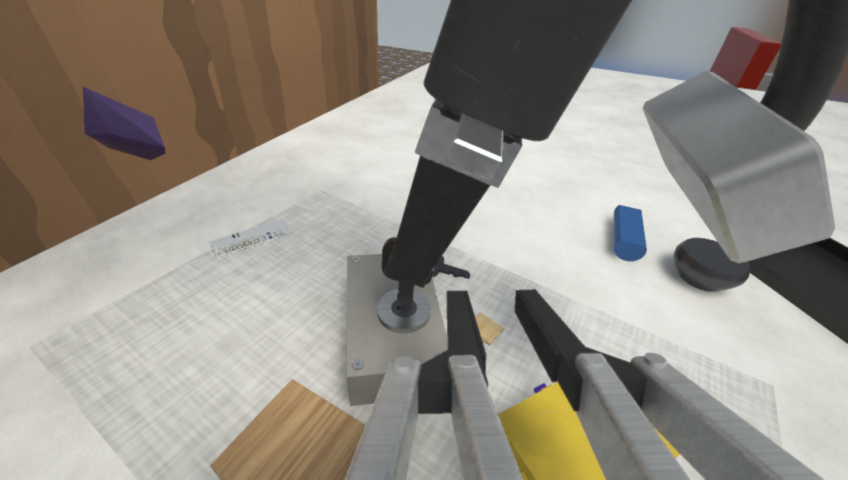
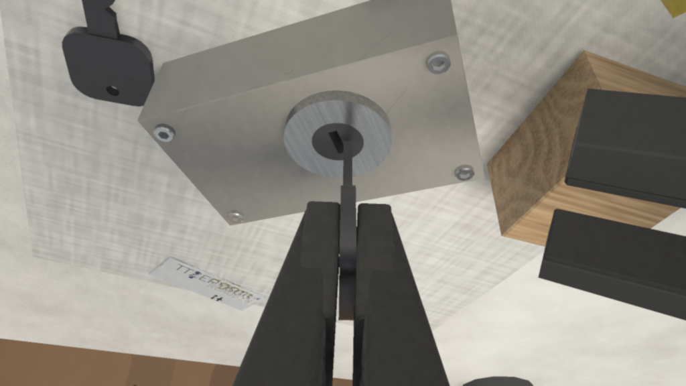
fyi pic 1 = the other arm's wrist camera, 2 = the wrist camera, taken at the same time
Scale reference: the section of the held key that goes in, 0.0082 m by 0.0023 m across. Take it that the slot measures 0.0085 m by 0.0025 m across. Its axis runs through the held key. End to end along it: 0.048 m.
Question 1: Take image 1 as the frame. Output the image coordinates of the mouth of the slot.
[404, 307]
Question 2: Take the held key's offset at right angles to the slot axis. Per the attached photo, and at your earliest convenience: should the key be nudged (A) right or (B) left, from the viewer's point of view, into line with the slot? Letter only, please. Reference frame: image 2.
B
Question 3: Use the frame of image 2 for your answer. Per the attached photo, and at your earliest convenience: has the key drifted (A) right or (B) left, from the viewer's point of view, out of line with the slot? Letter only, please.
A
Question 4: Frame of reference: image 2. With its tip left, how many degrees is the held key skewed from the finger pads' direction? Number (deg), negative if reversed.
1
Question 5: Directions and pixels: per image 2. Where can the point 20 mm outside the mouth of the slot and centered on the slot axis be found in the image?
[334, 199]
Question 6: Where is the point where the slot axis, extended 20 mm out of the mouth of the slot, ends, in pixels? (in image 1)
[404, 281]
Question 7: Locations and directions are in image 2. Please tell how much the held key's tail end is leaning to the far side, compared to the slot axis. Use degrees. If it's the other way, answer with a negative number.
-3
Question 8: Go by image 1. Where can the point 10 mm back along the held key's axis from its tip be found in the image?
[405, 297]
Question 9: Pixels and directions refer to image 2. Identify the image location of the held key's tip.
[347, 145]
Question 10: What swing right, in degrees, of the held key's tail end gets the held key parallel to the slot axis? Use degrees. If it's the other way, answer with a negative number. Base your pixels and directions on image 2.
-1
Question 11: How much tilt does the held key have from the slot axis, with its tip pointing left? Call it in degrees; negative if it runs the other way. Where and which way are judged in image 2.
1
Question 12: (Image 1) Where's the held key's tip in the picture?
[404, 309]
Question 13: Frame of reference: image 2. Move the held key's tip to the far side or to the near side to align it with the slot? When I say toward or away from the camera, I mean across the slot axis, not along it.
far side
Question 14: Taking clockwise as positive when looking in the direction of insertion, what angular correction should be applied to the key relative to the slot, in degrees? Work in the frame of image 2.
-20°
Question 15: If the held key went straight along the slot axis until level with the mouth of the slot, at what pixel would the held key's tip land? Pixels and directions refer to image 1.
[404, 311]
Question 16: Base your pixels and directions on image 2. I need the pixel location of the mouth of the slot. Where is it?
[337, 142]
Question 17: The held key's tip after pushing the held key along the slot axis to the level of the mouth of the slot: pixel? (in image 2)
[347, 141]
